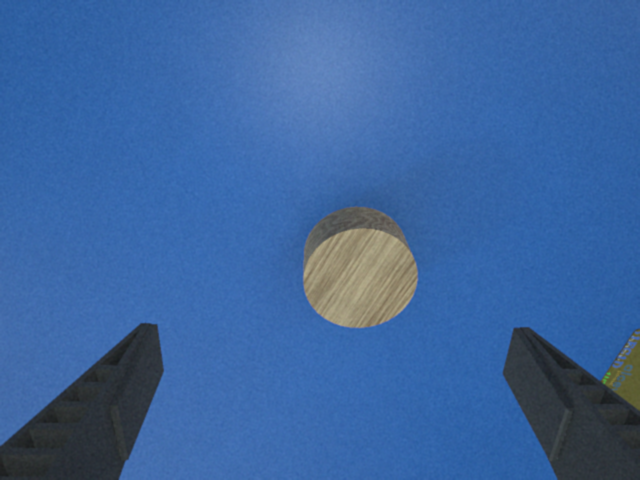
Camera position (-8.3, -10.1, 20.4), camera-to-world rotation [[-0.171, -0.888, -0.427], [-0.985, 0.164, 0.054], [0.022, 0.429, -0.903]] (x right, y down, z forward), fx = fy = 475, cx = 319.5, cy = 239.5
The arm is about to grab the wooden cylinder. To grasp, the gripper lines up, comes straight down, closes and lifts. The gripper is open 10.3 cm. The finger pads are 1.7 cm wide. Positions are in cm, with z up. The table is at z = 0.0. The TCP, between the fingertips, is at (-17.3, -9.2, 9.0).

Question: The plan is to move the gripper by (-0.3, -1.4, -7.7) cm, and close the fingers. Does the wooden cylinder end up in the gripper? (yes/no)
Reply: yes

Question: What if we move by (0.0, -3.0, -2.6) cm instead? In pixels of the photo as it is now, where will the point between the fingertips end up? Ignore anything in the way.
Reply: (417, 288)

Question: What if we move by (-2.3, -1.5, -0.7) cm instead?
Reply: (391, 384)
